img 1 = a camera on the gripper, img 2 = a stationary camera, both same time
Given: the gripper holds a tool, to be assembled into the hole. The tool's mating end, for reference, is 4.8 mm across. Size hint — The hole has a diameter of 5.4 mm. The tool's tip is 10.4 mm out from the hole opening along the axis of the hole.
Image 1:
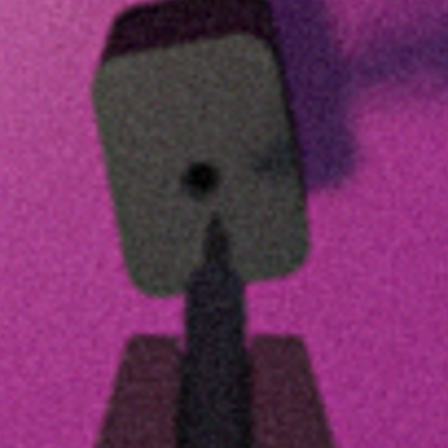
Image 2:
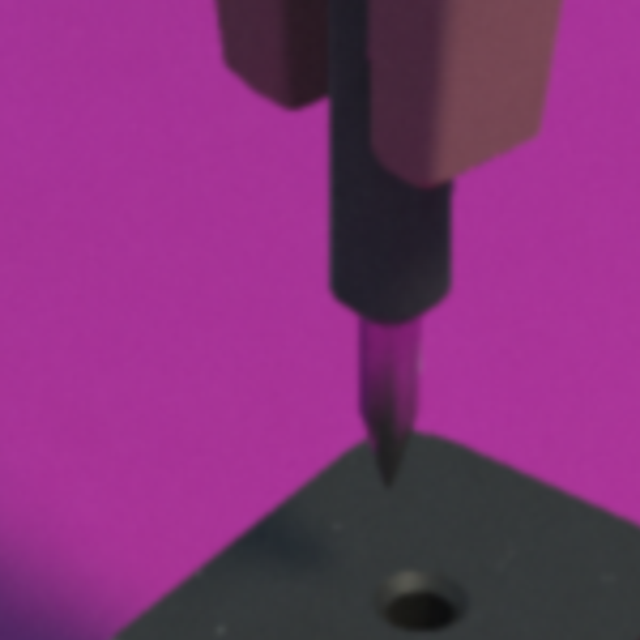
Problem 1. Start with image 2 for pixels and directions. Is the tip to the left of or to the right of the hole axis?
Left

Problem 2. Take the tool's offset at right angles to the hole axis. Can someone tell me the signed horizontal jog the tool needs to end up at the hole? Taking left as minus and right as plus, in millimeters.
+2.8 mm

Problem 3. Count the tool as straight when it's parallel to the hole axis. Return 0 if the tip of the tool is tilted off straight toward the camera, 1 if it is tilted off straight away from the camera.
0
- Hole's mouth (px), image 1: [202, 181]
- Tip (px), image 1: [215, 212]
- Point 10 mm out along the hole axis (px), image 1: [198, 219]
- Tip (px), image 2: [388, 485]
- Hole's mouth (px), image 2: [420, 601]
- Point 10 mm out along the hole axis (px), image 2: [424, 497]
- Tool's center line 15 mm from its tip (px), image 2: [390, 316]
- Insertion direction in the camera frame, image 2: [0.01, 0.68, 0.73]
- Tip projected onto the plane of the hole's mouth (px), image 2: [385, 592]
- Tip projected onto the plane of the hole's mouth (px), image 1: [217, 174]

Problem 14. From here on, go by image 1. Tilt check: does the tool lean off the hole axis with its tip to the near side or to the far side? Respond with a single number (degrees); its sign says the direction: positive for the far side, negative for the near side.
-0.6
